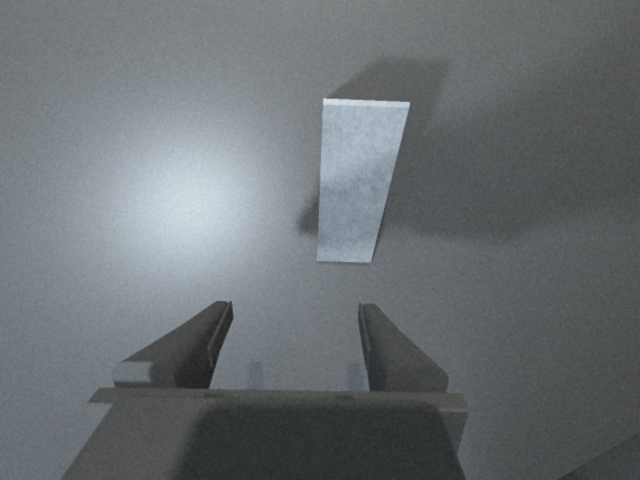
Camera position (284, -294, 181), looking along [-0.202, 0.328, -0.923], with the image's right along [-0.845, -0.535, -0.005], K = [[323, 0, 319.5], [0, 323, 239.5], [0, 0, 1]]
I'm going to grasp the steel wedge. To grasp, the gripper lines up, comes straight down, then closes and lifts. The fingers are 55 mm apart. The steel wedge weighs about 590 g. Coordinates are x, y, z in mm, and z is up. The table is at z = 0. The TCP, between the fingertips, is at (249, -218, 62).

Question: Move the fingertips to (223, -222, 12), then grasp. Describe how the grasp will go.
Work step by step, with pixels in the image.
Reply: Open fingertips: (296, 274) and (389, 275)
Their height above the table: 12 mm
Way in: clear.
Between the pads: nothing. They close 9 mm short of it.
Answer: The fingers miss it, and close on air.
